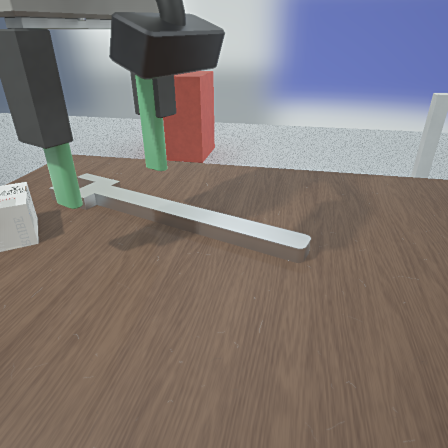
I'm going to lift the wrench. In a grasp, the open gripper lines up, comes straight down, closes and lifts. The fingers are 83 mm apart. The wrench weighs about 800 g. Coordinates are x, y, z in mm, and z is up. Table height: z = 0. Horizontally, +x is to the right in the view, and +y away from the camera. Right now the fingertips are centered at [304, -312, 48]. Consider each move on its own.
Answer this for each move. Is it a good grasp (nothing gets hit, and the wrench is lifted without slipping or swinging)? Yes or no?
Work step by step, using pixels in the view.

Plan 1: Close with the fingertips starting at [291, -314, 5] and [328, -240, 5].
Open fingertips: [110, 229] and [163, 195]
Their height above the table: 5 mm
Way in: clear.
The fingers overlap it by 9 mm from their tips.
Width at the pads: 22 mm
Once gripped, the pads press on it head-on.
Weight: about 800 g
Center of mass: [157, 209], 15 mm horizontally from the middle of where it's gripped
The pads can hold that.
Answer: Yes

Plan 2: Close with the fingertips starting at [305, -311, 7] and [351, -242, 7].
Open fingertips: [127, 225] and [185, 194]
Their height above the table: 7 mm
Way in: clear.
The fingers overlap it by 7 mm from their tips.
Width at the pads: 24 mm
Once gripped, the pads press on it about 5° from head-on.
Weight: about 800 g
Center of mass: [157, 209], 1 mm horizontally from the middle of where it's gripped
The pads can hold that.
Answer: Yes

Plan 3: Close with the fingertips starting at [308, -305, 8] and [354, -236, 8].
Open fingertips: [131, 222] and [187, 192]
Their height above the table: 8 mm
Way in: clear.
The fingers overlap it by 6 mm from their tips.
Width at the pads: 24 mm
Once gripped, the pads press on it head-on.
Weight: about 800 g
Center of mass: [157, 209], 0 mm horizontally from the middle of where it's gripped
The pads can hold that.
Answer: Yes

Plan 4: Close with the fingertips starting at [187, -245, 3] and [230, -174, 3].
Open fingertips: [33, 199] and [94, 175]
Their height above the table: 3 mm
Way in: clear.
The fingers overlap it by 11 mm from their tips.
They meet a corner or a slope.
That's too steep for friction to hold.
Answer: No

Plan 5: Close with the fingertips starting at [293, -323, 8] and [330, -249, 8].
Open fingertips: [109, 232] and [164, 196]
Their height above the table: 8 mm
Way in: clear.
The fingers overlap it by 6 mm from their tips.
Width at the pads: 23 mm
Once gripped, the pads press on it head-on.
Weight: about 800 g
Center of mass: [157, 209], 10 mm horizontally from the middle of where it's gripped
The pads can hold that.
Answer: Yes
